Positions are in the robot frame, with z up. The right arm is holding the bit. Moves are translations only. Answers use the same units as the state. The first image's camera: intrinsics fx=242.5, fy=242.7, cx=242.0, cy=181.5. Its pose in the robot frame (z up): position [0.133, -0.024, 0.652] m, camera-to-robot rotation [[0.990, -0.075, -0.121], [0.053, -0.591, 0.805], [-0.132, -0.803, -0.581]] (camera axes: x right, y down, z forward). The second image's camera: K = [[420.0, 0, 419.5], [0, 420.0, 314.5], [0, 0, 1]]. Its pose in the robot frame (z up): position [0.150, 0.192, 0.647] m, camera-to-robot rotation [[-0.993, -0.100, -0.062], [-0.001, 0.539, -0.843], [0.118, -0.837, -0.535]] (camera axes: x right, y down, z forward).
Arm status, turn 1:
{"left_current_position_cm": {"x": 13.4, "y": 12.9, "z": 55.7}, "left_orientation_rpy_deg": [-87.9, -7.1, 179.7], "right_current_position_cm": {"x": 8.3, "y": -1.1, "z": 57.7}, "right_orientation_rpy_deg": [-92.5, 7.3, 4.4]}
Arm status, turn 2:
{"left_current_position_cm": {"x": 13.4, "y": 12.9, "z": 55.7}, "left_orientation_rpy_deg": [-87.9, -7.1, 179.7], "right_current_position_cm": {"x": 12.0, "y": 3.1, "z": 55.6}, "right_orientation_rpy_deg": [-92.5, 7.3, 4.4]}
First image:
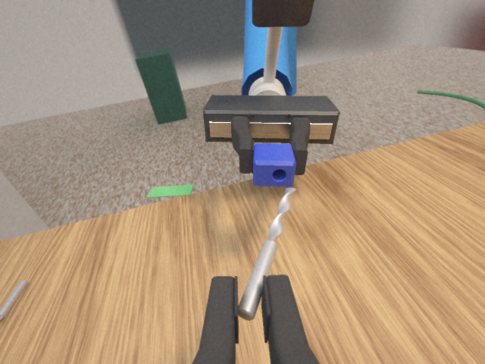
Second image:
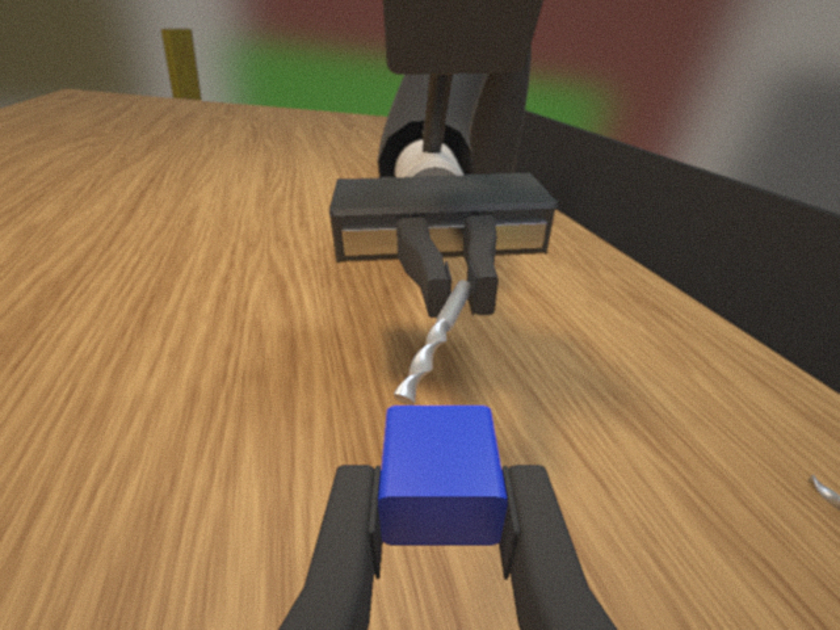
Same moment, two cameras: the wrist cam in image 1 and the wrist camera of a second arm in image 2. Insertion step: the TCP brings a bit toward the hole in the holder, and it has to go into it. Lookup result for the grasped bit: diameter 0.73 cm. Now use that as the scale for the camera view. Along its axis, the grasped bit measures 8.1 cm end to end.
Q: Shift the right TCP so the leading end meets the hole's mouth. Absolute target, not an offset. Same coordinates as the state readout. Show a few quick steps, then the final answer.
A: Now at {"x": 12.0, "y": 3.1, "z": 55.6}
Move by {"x": -0.6, "y": 1.2, "z": 0.3}
x: 12.0 - 0.6 = 11.4
y: 3.1 + 1.2 = 4.3
z: 55.6 + 0.3 = 55.9
So: {"x": 11.4, "y": 4.3, "z": 55.9}

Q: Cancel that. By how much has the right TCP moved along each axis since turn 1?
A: {"x": 3.7, "y": 4.2, "z": -2.1}
